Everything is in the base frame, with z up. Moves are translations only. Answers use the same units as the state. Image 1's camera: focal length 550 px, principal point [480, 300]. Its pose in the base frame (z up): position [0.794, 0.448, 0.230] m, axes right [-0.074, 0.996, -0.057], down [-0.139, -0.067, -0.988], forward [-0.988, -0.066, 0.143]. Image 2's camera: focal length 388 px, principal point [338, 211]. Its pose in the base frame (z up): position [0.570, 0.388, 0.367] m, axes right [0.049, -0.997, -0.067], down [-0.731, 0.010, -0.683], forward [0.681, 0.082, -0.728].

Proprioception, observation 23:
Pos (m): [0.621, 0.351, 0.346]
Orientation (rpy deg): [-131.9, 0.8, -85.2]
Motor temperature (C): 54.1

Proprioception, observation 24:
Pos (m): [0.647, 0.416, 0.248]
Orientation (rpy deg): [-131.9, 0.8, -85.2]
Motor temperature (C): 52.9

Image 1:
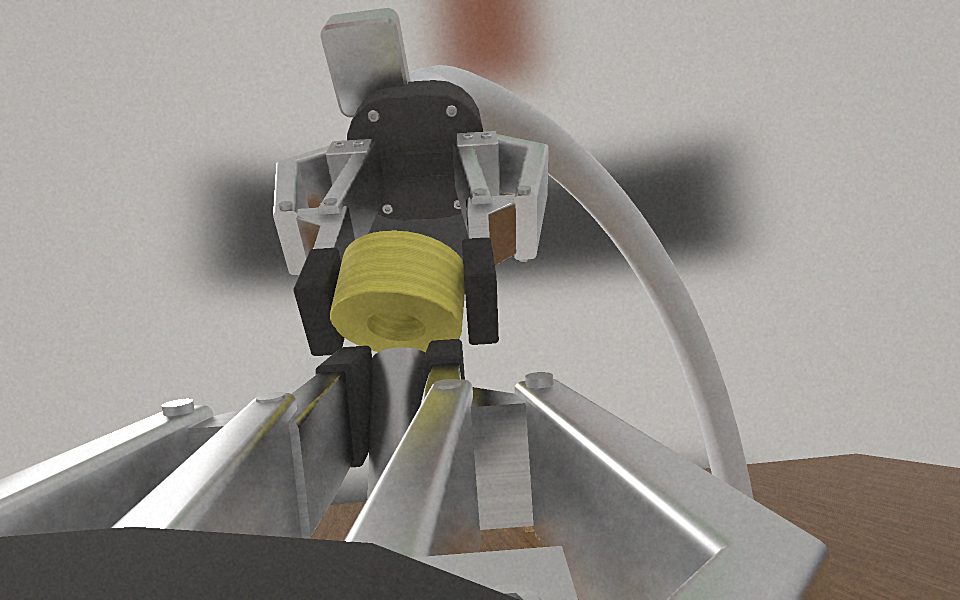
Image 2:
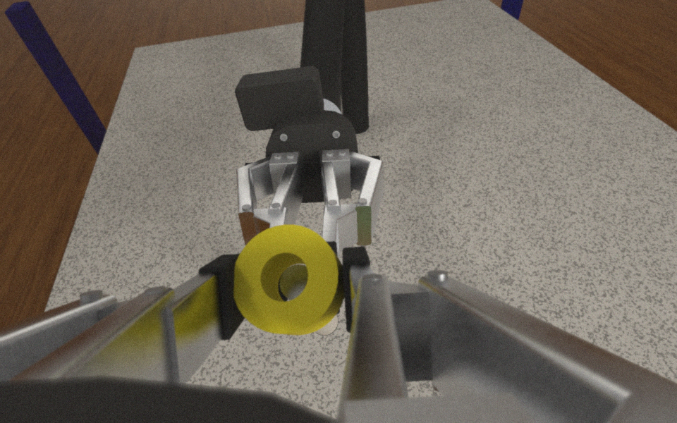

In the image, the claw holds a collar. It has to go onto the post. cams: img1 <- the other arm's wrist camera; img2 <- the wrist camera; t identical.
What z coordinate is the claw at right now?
0.248 m
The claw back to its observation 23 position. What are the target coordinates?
[0.621, 0.351, 0.346]
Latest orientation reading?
[-131.9, 0.8, -85.2]
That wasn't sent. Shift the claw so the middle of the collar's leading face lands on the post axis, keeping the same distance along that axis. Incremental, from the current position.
[0.003, 0.002, 0.001]
